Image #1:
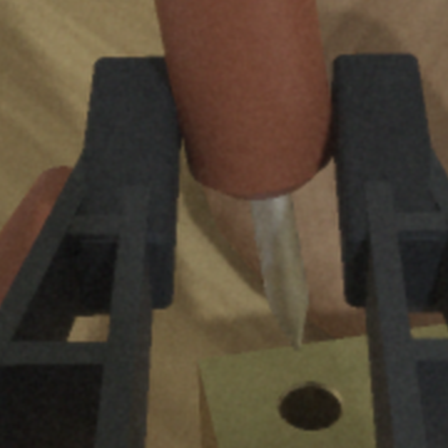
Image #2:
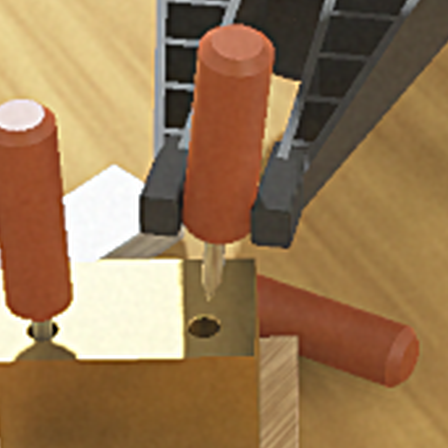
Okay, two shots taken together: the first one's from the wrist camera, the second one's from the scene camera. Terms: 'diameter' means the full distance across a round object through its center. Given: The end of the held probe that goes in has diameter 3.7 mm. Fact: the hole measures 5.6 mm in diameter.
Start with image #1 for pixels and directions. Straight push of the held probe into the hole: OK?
No. Tilt the held probe's top 8° right and 4° to the near side, pivoting on its lower end. Shift the held probe 1 mm right. Then guide it straight in.

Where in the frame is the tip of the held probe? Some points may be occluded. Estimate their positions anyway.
[296, 348]

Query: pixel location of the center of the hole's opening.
[310, 405]

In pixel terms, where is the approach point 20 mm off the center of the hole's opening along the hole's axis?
[312, 236]

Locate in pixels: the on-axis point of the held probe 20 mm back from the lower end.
[263, 162]

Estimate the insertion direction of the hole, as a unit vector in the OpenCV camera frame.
[0.02, 0.85, 0.52]

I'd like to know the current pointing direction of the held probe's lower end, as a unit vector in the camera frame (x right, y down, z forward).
[0.16, 0.88, 0.45]

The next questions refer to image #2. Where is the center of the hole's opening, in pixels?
[204, 326]

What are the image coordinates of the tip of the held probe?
[209, 299]

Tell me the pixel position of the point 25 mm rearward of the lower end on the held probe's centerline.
[219, 202]

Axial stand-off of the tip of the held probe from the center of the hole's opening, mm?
7 mm

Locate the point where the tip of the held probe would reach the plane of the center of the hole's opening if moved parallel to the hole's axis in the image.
[210, 327]

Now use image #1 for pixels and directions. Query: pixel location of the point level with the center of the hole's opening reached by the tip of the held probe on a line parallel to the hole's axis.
[296, 404]
